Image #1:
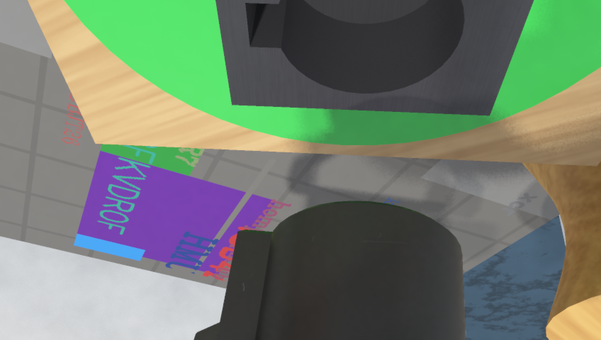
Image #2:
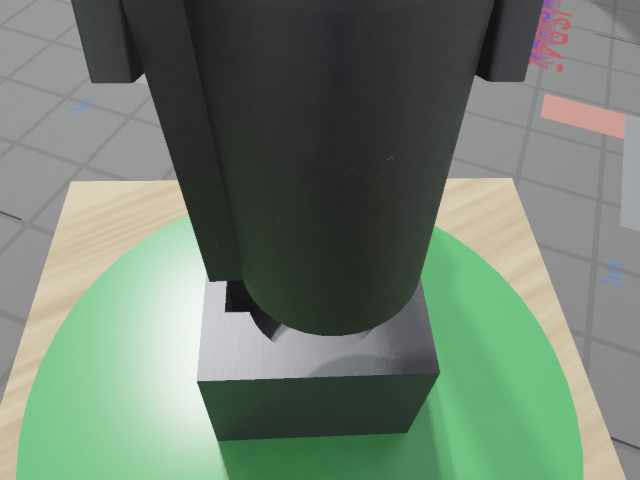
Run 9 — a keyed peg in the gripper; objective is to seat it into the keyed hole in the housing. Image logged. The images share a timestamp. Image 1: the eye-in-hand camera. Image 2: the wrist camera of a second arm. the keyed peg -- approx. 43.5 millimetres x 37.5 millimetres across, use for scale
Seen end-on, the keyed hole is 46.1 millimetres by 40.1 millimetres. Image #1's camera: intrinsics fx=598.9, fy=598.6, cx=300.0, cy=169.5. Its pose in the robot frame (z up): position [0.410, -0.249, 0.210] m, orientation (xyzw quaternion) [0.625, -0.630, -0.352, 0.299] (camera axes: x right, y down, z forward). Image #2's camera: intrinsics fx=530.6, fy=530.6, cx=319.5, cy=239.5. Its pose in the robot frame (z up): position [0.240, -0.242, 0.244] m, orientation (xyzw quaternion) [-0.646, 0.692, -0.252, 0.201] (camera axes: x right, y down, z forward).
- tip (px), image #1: (364, 248)
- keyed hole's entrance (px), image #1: (368, 30)
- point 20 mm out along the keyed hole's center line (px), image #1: (368, 99)
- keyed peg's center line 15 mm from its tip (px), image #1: (360, 320)
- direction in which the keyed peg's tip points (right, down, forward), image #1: [0.11, -0.81, 0.57]
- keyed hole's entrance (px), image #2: (315, 292)
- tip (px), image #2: (331, 257)
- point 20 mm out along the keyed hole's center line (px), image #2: (318, 251)
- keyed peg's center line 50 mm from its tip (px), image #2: (336, 41)
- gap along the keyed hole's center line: 43 mm
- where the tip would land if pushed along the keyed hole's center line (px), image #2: (321, 349)
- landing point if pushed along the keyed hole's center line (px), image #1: (364, 88)

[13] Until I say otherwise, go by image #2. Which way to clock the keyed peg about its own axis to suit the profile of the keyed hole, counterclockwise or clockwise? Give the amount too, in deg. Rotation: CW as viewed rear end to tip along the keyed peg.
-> clockwise, 1°

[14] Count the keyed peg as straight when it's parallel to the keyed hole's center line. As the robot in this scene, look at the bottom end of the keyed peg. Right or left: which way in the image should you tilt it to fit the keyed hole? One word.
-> left

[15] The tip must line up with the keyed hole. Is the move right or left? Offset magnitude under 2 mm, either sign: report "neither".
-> left

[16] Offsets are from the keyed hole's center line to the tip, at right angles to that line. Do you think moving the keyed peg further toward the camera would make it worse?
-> Yes

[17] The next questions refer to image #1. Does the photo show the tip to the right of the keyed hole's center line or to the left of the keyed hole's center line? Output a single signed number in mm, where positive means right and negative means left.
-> -1

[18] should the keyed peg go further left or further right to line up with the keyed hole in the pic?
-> further right

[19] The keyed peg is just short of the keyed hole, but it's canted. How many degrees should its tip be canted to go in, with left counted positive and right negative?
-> +3°

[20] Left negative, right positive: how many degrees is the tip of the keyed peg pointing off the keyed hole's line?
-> 3°

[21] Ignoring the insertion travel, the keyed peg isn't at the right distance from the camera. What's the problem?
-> It's too far from the camera.
